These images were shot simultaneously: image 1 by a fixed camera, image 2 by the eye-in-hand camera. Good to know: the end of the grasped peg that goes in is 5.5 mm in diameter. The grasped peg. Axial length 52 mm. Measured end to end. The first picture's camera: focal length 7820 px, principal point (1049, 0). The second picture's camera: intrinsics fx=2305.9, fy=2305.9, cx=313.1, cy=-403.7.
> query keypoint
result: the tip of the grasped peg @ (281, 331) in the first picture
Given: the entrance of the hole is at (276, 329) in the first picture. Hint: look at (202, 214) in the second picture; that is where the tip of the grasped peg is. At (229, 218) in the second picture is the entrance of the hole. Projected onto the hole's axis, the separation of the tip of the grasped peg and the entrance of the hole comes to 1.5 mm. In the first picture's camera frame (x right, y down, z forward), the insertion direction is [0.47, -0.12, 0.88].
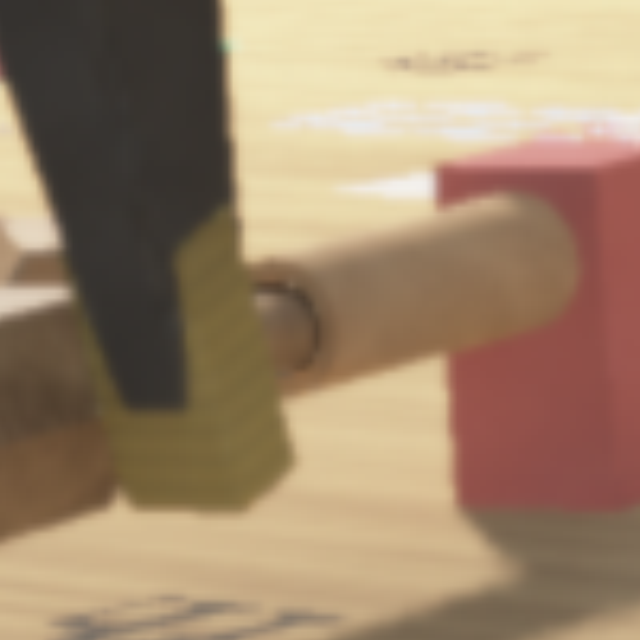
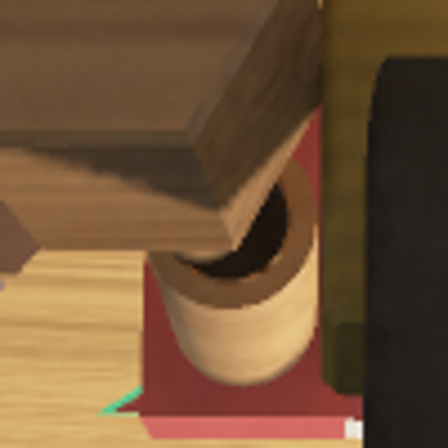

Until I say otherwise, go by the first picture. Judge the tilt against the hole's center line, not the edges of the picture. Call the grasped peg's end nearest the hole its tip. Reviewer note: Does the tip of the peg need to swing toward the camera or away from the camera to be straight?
The tip needs to swing 3° toward the camera.
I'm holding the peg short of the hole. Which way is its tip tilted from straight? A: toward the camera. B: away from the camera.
B
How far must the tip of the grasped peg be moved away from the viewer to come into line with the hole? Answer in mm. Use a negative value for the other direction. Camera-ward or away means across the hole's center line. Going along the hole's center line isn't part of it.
1.5
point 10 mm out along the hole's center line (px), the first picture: (197, 351)
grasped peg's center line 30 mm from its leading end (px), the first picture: (52, 397)
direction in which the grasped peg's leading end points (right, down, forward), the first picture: [0.43, -0.11, 0.90]
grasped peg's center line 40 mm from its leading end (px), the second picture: (120, 30)
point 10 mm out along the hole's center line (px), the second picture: (223, 181)
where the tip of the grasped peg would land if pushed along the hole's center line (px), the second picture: (204, 219)
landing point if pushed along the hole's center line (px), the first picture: (293, 328)
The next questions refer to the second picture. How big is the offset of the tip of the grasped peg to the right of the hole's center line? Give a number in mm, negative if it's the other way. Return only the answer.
-1.5
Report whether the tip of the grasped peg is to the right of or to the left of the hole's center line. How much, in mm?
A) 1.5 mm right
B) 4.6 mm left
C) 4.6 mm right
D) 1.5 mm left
D
